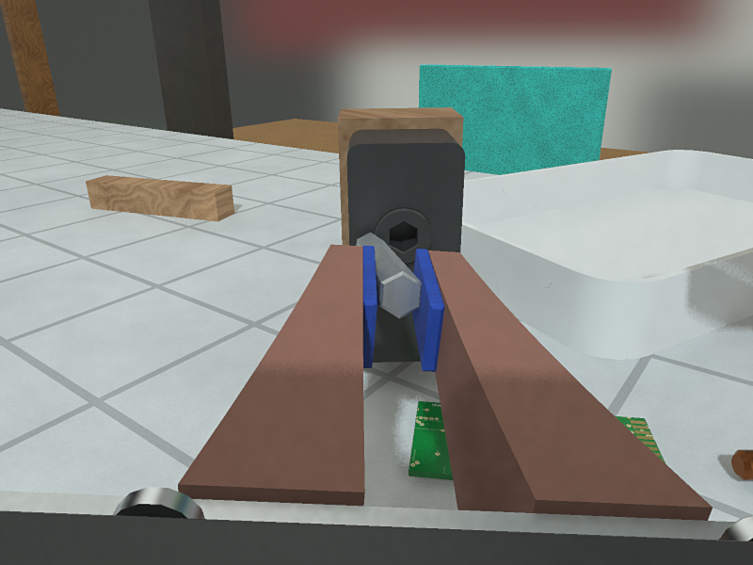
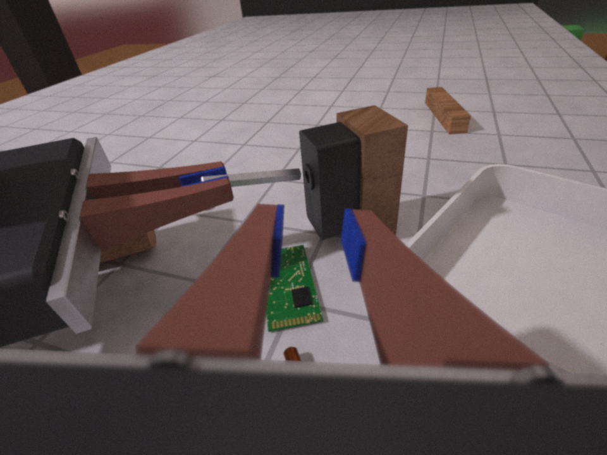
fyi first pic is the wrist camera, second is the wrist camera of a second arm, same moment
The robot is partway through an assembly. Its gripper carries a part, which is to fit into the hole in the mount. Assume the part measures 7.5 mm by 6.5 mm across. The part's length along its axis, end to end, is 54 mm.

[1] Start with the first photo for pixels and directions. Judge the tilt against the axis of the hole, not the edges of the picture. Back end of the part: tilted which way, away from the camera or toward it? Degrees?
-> Toward the camera, 11°
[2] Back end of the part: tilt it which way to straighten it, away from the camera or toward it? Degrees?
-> Away from the camera, 11°
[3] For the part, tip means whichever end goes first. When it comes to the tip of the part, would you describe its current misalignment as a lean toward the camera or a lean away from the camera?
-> Away
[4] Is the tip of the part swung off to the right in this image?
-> No.
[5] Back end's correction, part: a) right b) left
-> b
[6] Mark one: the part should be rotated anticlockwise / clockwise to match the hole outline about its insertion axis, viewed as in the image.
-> anticlockwise
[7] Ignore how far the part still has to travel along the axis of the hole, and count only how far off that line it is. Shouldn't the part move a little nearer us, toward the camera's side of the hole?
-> Yes
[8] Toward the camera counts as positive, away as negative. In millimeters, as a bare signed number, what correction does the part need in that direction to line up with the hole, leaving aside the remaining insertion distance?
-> 1
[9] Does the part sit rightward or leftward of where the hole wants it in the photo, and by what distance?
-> Leftward, 9 mm
